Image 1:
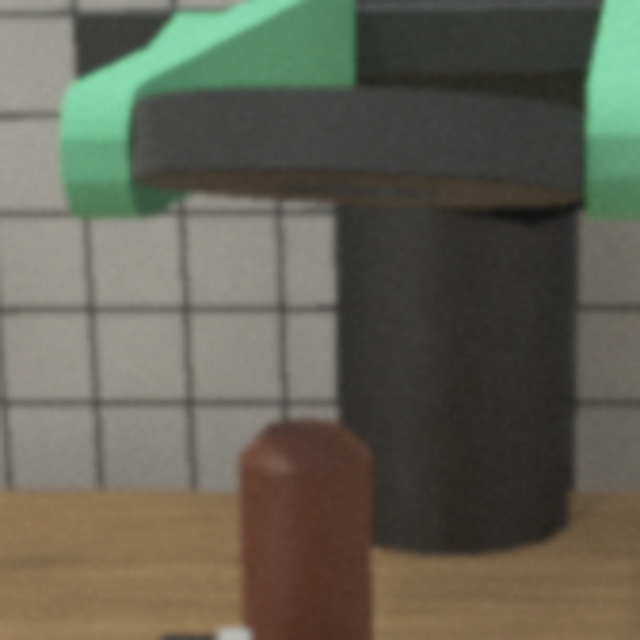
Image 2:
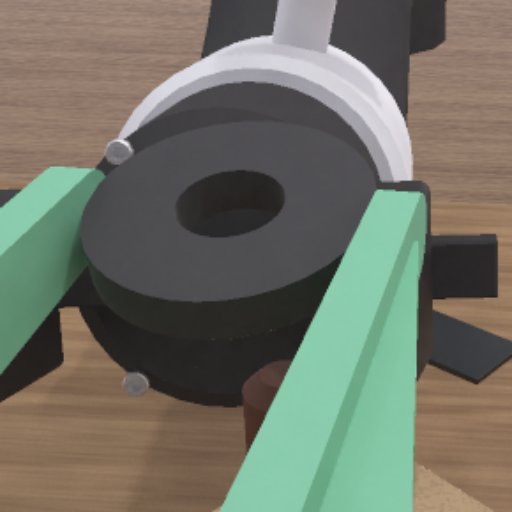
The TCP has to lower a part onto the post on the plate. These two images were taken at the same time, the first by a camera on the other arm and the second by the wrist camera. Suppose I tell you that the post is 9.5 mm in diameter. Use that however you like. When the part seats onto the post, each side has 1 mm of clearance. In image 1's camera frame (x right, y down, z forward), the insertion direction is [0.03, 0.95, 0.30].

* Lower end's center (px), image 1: [359, 191]
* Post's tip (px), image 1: [303, 427]
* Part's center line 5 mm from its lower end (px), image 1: [362, 116]
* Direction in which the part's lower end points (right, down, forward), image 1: [-0.04, 0.99, 0.11]
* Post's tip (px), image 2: [283, 373]
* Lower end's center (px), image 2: [237, 241]
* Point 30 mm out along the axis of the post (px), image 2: [270, 125]
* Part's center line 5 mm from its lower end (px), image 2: [230, 204]
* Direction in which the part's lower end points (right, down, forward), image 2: [0.04, 0.80, 0.60]
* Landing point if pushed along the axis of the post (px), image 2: [246, 372]
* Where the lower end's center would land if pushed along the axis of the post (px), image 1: [362, 426]
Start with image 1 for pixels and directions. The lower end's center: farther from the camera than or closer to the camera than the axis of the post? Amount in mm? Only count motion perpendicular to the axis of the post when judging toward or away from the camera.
0.3 mm closer
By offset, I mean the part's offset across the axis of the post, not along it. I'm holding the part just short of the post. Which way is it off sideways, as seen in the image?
Right.
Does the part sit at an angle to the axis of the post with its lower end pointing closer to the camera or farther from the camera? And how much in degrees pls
11.7° closer
